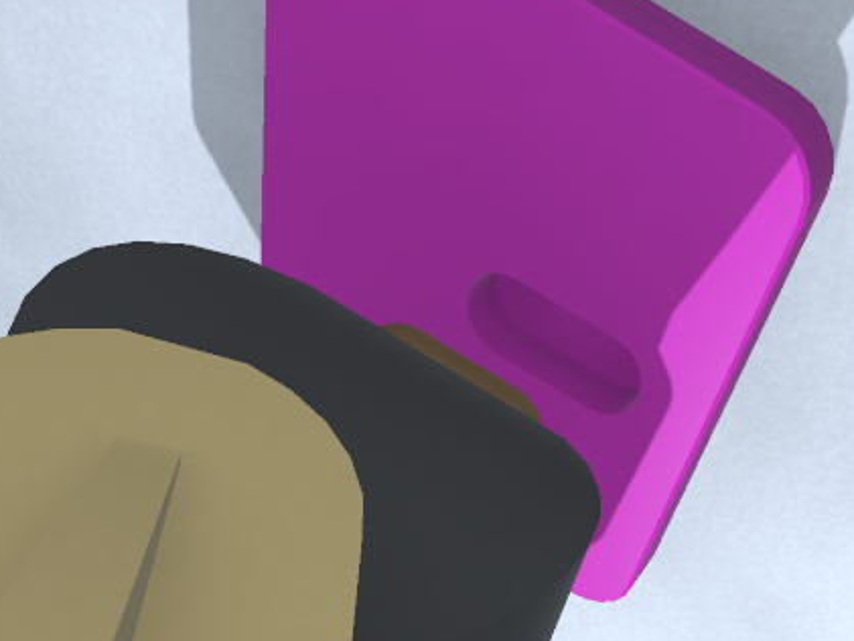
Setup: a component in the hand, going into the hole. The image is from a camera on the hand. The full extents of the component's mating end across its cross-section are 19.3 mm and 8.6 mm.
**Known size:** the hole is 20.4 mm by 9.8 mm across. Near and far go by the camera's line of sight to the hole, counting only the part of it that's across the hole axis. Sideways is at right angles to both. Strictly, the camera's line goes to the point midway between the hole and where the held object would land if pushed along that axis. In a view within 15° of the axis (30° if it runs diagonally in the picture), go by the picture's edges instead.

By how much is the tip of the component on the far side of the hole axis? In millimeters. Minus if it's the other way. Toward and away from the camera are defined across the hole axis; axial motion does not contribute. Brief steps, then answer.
Tip at [461, 389], hole at [553, 346]
Gap along the axis ≈ 10.1 mm
Pushed straight in, it lands at [512, 344]
Its miss has a component of 30.3 px away from the camera
Scale that way ≈ 7.07 px/mm
Offset = 30.3 / 7.07 = 4.3 mm
=> 4.3
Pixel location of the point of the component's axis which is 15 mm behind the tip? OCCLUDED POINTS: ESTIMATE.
[369, 469]
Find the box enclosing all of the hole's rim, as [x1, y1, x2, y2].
[467, 272, 640, 414]
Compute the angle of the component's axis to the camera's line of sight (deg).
46°
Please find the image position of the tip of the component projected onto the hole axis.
[504, 391]
